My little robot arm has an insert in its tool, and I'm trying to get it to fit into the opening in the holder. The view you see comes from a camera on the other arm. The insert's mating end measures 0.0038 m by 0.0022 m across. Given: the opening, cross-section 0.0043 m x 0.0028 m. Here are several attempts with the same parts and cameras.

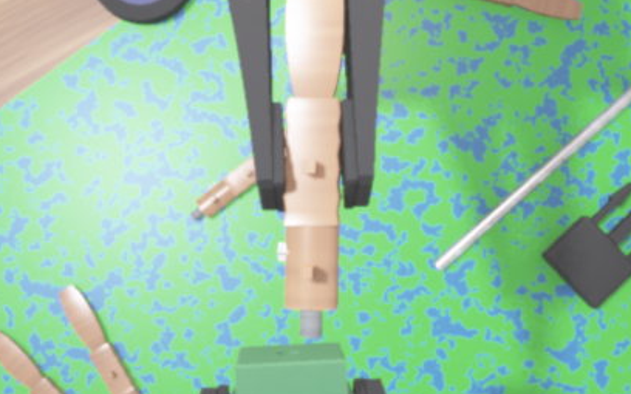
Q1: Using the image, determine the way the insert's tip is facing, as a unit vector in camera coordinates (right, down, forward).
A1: [-0.02, 1.00, 0.01]

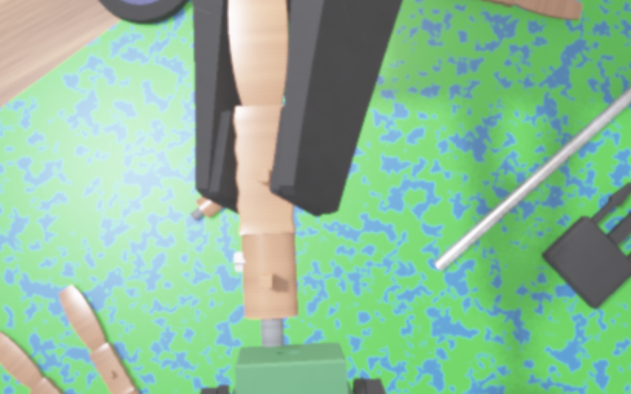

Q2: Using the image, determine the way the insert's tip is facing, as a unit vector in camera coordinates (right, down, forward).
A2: [0.04, 1.00, 0.02]

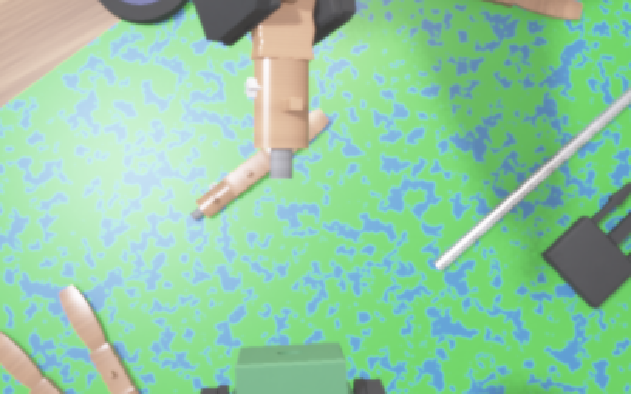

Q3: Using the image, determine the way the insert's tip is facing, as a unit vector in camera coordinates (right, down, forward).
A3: [-0.01, 1.00, 0.04]

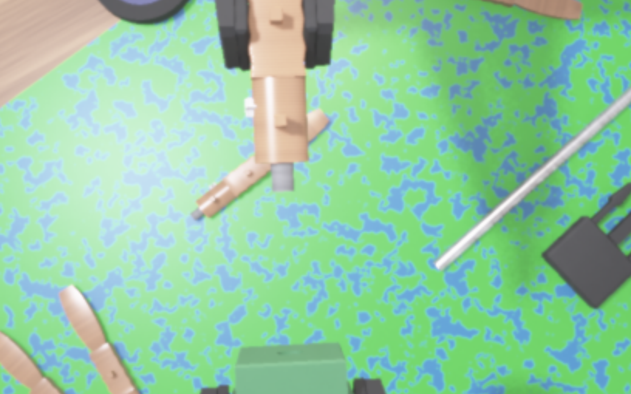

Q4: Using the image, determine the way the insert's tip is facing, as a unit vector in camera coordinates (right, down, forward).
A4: [0.04, 1.00, 0.02]

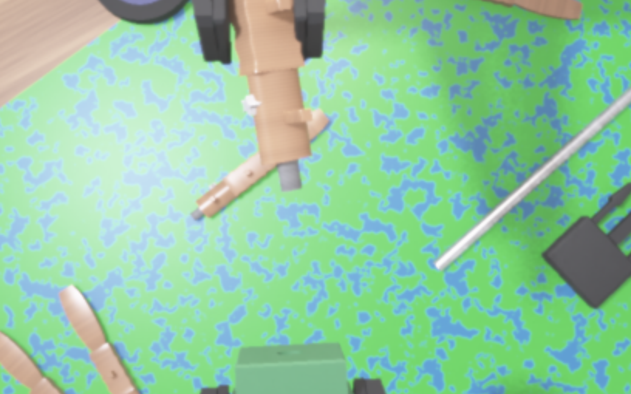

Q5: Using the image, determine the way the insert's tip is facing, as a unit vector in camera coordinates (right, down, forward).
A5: [0.16, 0.98, 0.11]

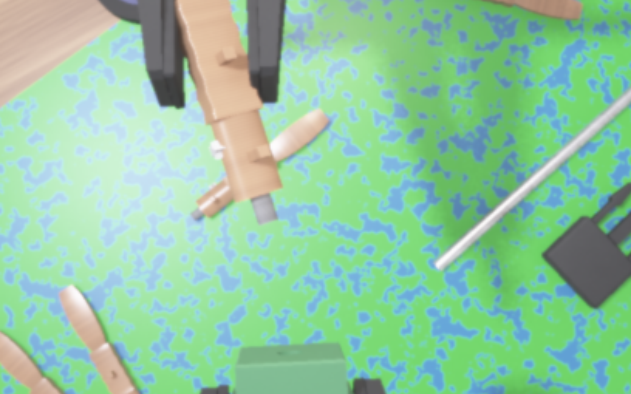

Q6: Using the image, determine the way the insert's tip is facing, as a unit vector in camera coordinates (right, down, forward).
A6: [0.30, 0.95, 0.02]

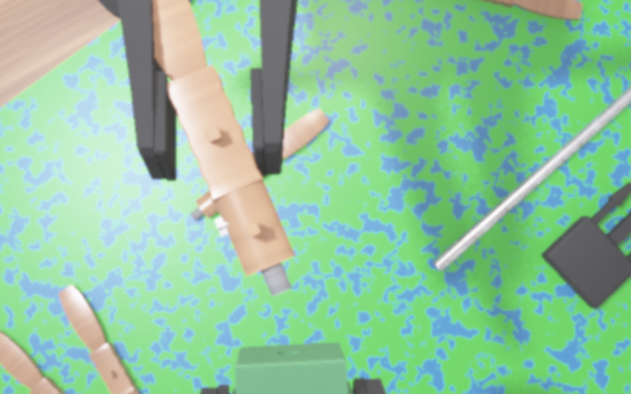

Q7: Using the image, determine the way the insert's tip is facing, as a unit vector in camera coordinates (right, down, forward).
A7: [0.39, 0.92, -0.02]
